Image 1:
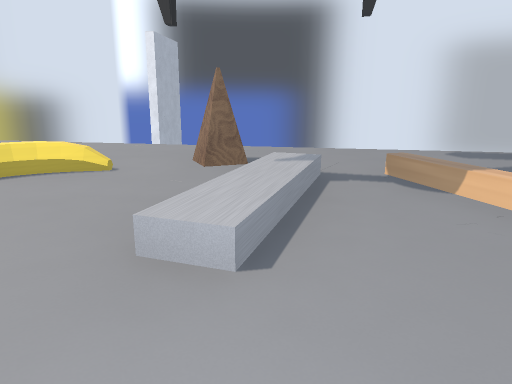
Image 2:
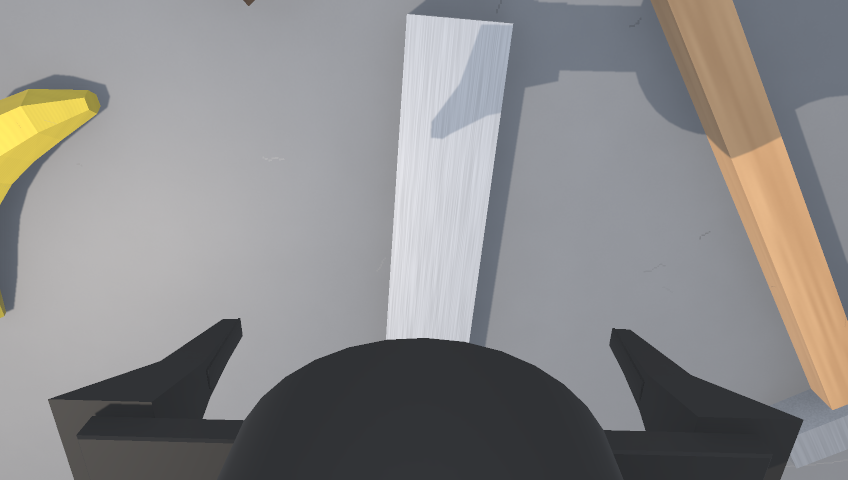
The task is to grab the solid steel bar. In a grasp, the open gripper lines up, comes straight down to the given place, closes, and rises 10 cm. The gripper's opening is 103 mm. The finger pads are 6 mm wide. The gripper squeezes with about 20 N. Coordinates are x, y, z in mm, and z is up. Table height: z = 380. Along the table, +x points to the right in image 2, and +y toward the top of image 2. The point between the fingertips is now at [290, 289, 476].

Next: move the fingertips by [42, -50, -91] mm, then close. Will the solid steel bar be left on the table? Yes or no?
Yes

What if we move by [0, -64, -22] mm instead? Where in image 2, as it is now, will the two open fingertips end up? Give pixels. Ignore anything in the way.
[285, 444] and [567, 451]

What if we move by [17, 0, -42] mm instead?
[329, 262] and [624, 269]

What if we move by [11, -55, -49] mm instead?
[326, 375] and [581, 382]

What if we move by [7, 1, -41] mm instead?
[298, 258] and [594, 266]
